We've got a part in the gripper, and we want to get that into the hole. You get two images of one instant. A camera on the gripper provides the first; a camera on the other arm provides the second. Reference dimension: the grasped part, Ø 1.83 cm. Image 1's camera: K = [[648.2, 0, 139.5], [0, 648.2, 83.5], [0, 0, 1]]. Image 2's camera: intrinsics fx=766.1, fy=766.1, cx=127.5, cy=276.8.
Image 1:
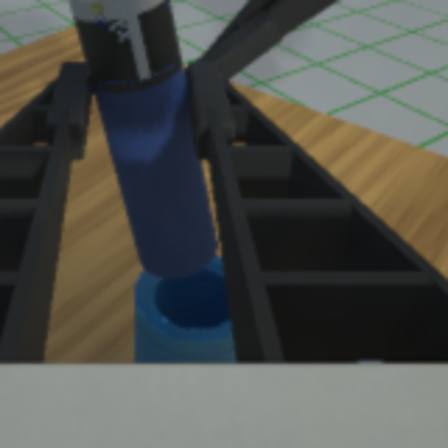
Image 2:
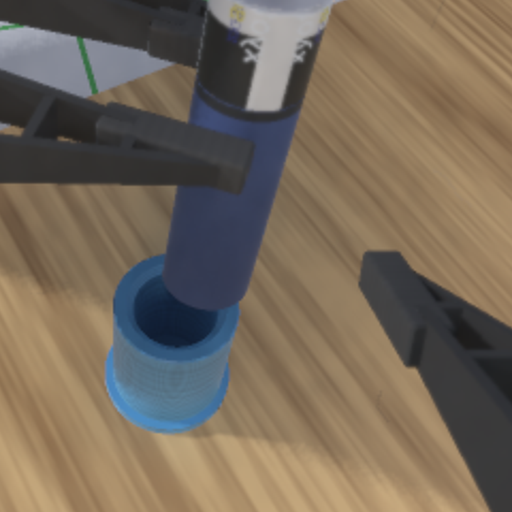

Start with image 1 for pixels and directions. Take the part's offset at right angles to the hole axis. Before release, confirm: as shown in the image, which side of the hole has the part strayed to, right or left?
Left

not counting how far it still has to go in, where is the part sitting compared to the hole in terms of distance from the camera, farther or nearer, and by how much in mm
farther, 4.2 mm

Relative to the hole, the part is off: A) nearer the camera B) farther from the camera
B

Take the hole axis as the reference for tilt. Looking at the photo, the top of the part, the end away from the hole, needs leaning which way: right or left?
right

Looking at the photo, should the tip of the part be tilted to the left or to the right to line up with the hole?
To the left.
